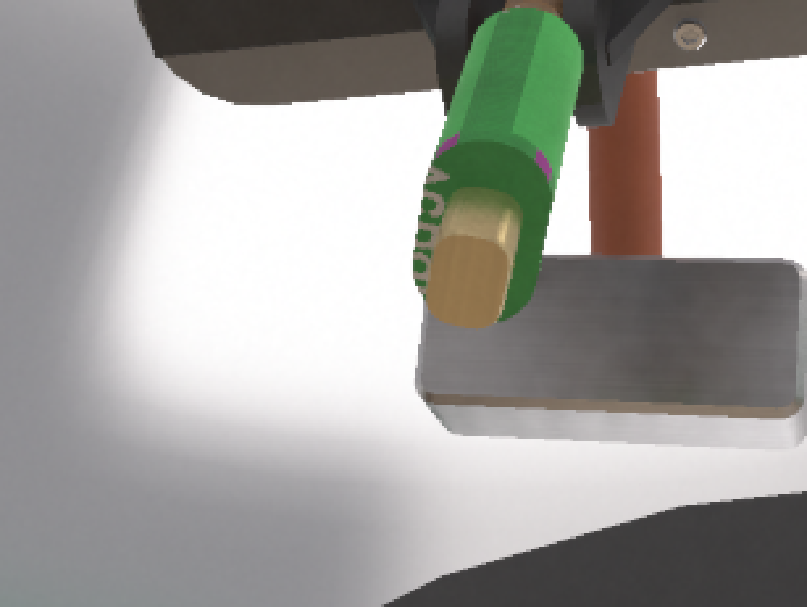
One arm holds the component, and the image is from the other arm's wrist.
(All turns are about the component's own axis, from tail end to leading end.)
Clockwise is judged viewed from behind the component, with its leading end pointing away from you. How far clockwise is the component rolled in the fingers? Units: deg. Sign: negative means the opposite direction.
-19

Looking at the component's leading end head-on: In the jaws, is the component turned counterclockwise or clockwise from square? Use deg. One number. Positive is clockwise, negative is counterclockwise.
+19
